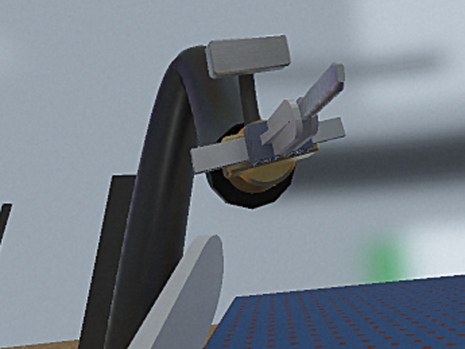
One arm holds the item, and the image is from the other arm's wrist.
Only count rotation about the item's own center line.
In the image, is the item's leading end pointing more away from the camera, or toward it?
toward
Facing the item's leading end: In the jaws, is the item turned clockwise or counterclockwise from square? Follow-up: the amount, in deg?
clockwise, 15°
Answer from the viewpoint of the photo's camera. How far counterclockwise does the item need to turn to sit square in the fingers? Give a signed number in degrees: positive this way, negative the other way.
15
